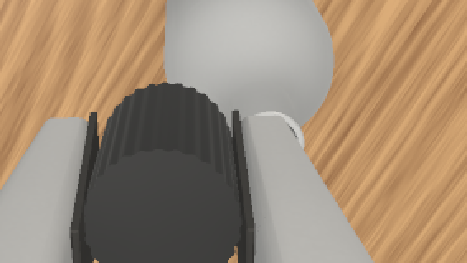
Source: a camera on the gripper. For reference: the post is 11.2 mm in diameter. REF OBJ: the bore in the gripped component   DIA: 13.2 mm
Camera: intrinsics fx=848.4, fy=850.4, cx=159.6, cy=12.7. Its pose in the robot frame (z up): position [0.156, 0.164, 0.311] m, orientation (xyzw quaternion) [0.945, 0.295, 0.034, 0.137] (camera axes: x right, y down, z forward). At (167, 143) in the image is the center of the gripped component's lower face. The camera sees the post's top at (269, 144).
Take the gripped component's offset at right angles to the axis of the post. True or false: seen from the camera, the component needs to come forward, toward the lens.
False
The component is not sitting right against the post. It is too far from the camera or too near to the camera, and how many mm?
Too near to the camera, by 8.9 mm.
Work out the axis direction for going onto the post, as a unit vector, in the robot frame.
[0.00, 0.00, -1.00]
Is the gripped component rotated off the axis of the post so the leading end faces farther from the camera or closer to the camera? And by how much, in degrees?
Farther, 3°
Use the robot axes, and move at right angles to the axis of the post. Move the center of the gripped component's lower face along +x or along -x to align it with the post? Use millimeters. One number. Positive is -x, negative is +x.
-17.2
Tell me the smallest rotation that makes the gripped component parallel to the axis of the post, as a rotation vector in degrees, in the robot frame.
[2, 2, 0]
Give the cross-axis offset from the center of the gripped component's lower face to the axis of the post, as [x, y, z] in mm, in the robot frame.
[17.2, 3.5, 0.0]
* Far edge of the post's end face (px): (272, 176)
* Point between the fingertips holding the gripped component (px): (165, 153)
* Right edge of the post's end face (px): (304, 140)
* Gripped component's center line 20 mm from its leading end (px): (162, 208)
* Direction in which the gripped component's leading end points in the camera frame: [0.04, -0.23, 0.97]
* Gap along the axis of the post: 14.8 mm
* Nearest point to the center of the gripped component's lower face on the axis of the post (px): (280, 189)
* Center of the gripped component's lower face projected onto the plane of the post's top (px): (168, 103)
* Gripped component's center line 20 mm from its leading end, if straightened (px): (165, 216)
